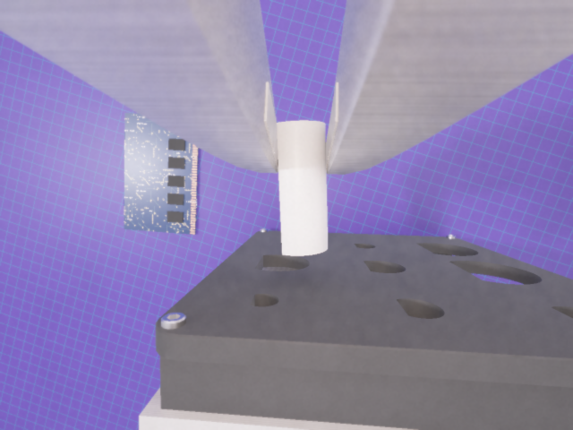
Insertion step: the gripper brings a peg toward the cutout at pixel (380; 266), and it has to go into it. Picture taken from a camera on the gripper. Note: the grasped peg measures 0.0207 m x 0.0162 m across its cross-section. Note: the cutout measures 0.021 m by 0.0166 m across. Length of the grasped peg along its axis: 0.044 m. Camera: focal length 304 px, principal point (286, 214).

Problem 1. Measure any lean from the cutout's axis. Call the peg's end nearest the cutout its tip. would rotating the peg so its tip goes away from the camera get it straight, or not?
no
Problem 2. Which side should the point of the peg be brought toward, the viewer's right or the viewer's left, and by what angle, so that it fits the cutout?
The viewer's left, 3°
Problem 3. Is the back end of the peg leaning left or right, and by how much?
Left, 3°
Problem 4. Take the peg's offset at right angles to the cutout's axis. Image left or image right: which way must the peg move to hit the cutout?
Image right
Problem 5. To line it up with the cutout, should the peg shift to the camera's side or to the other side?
the other side
